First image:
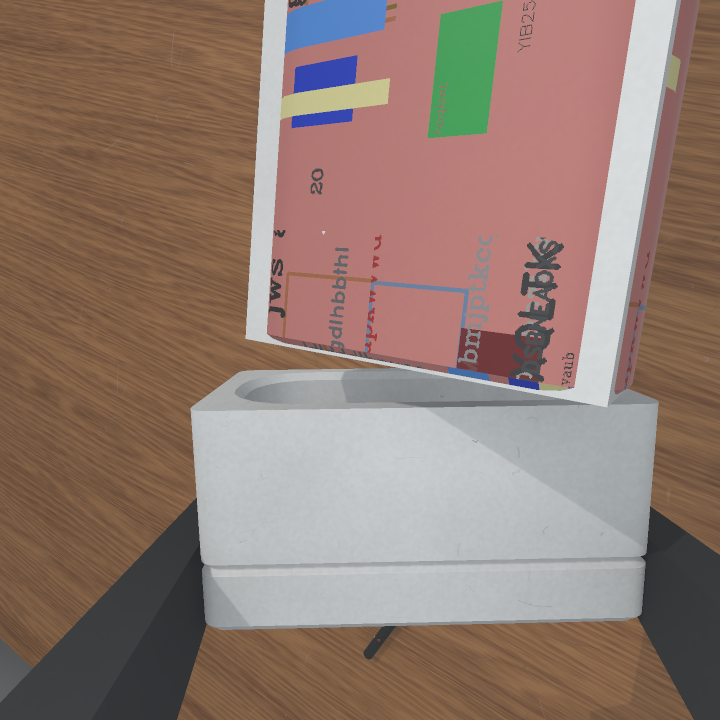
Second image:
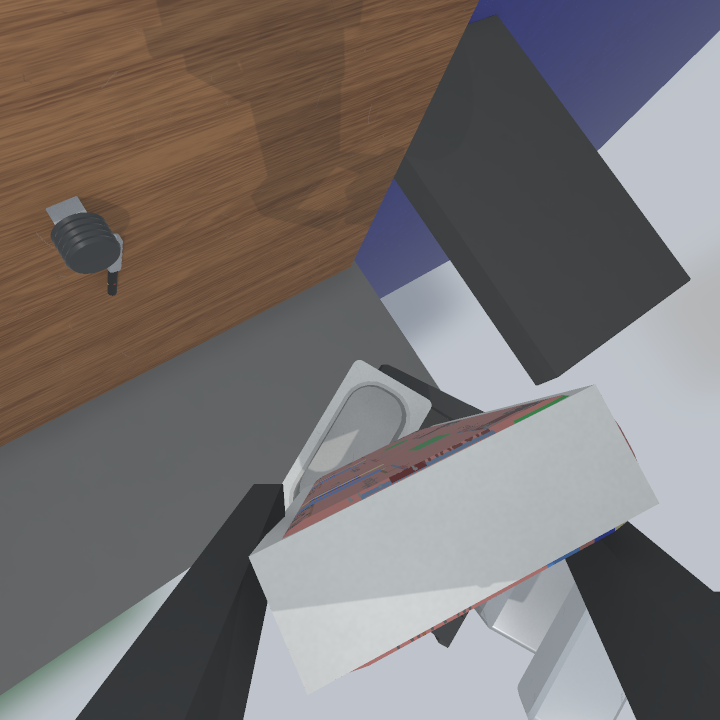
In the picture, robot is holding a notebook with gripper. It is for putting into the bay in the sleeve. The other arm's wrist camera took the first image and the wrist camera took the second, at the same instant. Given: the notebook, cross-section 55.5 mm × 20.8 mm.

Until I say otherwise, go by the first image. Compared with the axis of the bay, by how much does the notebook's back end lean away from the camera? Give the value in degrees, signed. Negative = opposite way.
1
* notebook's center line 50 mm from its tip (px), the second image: (398, 488)
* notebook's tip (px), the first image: (423, 361)
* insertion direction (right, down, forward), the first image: [0.01, 0.99, 0.16]
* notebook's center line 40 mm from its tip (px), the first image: (455, 75)
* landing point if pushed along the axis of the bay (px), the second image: (380, 476)

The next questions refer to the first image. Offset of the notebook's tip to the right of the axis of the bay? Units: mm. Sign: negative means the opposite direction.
1
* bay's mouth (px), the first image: (414, 384)

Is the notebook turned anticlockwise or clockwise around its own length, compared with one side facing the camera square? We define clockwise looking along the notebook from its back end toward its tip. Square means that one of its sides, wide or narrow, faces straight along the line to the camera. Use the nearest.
clockwise

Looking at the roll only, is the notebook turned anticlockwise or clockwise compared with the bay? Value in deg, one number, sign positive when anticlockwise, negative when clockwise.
-34

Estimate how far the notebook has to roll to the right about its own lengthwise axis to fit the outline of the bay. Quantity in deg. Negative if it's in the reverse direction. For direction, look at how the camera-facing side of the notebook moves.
34
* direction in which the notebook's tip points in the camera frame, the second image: [-0.07, 0.16, 0.98]

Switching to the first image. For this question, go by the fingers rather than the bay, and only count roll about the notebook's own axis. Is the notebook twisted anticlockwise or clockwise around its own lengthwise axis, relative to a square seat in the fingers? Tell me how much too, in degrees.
anticlockwise, 25 degrees
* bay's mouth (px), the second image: (350, 457)
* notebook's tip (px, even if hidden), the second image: (381, 478)
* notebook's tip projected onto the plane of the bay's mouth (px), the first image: (423, 401)

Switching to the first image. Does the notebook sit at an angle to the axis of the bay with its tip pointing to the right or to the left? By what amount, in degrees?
left, 6 degrees

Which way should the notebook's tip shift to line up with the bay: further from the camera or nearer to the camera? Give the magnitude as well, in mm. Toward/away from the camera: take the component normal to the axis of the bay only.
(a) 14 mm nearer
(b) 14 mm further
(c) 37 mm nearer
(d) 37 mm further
b

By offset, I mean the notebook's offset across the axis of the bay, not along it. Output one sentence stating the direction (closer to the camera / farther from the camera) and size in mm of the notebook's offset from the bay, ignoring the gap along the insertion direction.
The notebook is 14 mm closer to the camera.
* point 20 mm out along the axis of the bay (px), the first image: (415, 270)
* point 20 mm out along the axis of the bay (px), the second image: (348, 463)

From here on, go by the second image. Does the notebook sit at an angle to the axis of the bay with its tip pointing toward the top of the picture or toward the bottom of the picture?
down

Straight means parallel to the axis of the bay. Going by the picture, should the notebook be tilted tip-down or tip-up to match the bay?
tip-up

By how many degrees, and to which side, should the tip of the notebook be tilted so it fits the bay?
3° to the right
